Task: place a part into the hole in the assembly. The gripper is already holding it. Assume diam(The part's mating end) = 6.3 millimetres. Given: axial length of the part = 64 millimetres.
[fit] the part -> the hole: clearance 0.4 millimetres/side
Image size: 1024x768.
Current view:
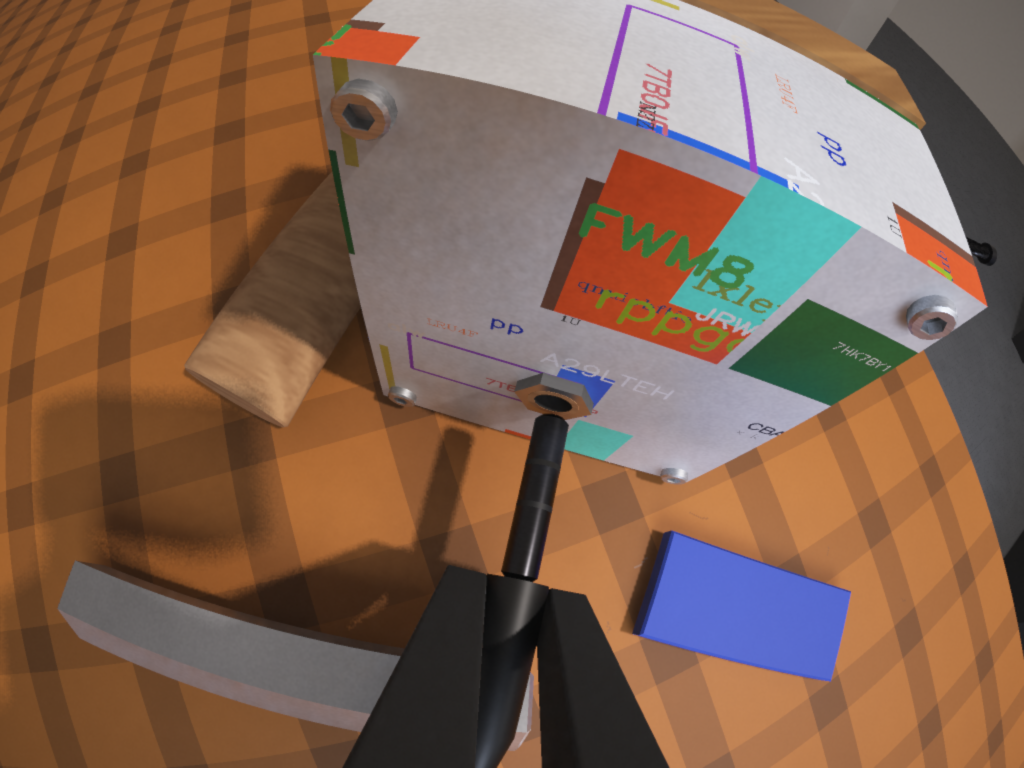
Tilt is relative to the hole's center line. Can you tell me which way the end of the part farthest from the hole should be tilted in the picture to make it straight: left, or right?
Left
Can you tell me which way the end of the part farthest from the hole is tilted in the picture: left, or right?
Right
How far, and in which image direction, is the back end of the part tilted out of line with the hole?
2° to the right
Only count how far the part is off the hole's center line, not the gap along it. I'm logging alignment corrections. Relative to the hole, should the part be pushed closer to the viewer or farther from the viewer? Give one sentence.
It should be pushed closer to the viewer.
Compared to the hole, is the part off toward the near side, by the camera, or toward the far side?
Toward the far side, 2.3 mm.
